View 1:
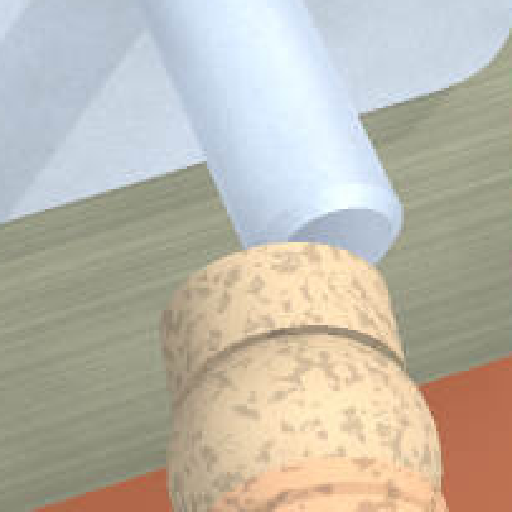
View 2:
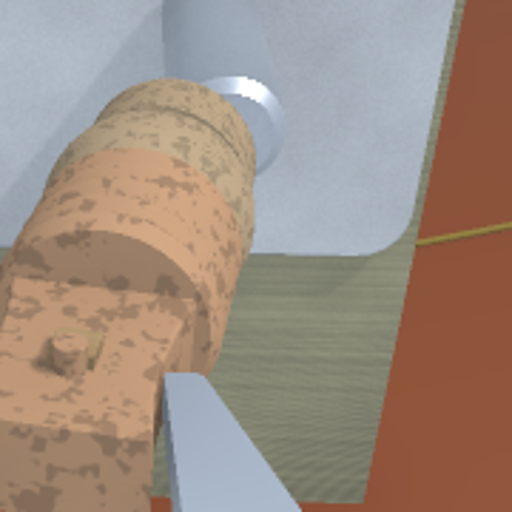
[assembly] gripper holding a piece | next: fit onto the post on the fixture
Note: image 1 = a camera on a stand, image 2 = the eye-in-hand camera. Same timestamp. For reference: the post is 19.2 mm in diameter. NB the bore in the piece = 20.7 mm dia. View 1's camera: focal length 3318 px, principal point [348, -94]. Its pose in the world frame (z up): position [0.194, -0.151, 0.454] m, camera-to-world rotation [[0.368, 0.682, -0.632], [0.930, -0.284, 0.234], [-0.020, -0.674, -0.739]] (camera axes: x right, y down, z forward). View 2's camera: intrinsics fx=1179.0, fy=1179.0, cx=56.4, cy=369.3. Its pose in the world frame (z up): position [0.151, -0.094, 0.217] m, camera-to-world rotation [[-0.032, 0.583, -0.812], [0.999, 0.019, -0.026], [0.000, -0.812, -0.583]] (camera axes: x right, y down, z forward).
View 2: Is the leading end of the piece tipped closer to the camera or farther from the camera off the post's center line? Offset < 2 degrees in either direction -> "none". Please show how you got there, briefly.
Leading end at [170, 161]
50 mm back along its center line: [108, 313]
If it were straight, that would be at [181, 335]
The difference has a component of 26.5 px closer to the camera
At about 6.66 px/mm, that's 26.5 / 6.66 = 4.0 mm
Its back end leans asin(4.0 / 50) = 5° that way, so its leading end points farther from the camera
=> Farther
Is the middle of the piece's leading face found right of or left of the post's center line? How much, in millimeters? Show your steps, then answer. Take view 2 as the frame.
Leading end at [170, 161], post at [227, 137]
Gap along the axis ≈ 5.0 mm
Pushed straight on, it lands at [170, 147]
Its miss has a component of 58.3 px left
Scale that way ≈ 6.2 px/mm
Offset = 58.3 / 6.2 = 9.4 mm
=> Left, 9.4 mm
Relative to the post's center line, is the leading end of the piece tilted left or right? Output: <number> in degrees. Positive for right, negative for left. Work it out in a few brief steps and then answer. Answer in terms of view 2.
Leading end at [170, 161]
50 mm back along its center line: [108, 313]
If it were straight, that would be at [181, 335]
The difference has a component of 69.5 px left
At about 7.97 px/mm, that's 69.5 / 7.97 = 8.7 mm
Its back end leans asin(8.7 / 50) = 10° that way, so its leading end points right
=> 10
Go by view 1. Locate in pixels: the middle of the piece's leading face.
[274, 316]
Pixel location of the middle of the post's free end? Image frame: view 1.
[333, 250]
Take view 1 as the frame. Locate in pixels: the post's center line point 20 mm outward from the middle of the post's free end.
[393, 382]
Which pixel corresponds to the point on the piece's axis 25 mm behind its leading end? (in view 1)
[308, 489]
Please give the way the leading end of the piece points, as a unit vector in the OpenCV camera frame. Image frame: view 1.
[-0.17, -0.69, 0.70]
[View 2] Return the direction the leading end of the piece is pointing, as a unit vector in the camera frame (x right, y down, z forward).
[0.24, -0.53, 0.82]
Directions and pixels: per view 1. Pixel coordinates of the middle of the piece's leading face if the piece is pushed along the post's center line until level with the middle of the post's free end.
[260, 283]
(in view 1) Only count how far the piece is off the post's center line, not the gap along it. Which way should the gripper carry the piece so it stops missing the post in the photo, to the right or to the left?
It should carry it to the right.
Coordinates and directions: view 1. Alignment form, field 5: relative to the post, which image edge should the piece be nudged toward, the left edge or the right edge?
Right edge
